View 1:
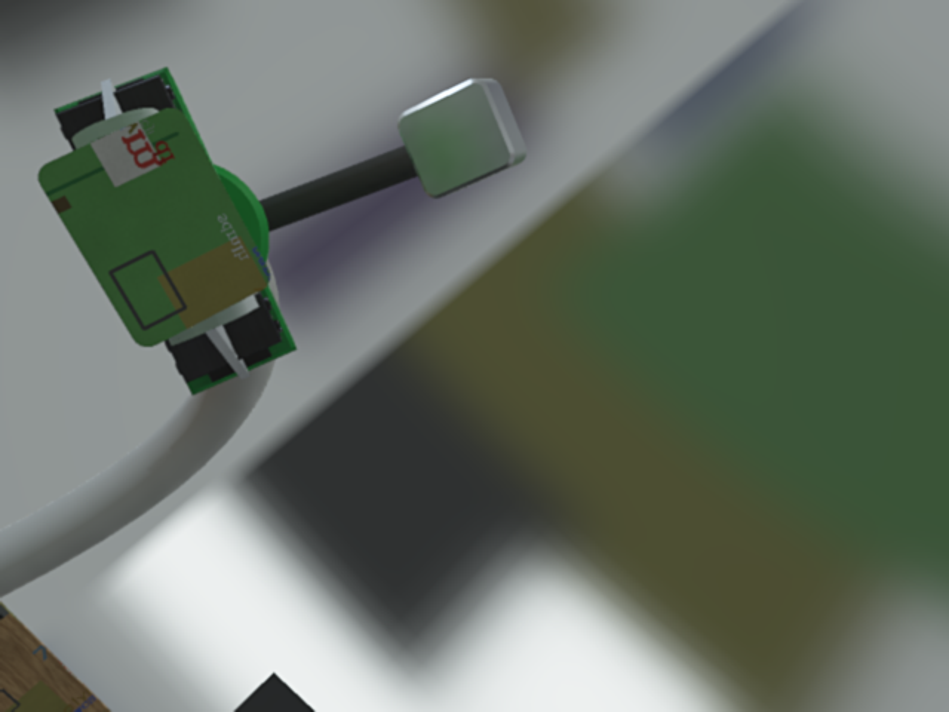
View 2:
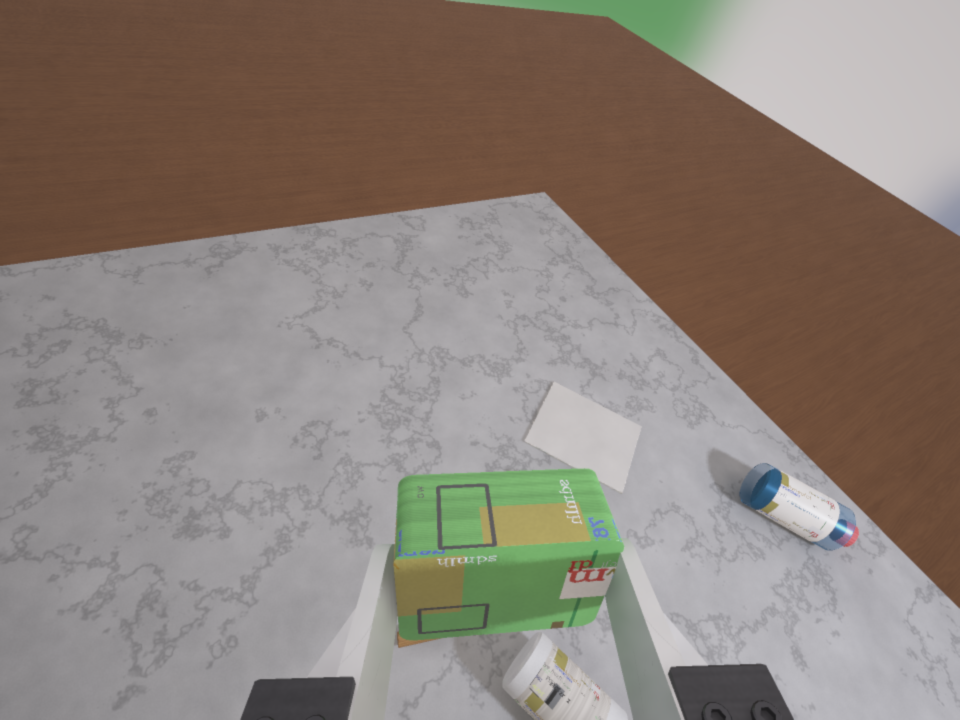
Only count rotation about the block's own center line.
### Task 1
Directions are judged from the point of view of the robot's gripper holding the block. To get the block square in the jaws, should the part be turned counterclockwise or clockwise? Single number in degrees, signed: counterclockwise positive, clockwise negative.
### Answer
4

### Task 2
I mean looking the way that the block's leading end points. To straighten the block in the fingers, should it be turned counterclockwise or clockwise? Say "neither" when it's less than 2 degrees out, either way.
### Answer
Counterclockwise

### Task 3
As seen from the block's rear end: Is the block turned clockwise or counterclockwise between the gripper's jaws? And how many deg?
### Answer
4 degrees clockwise
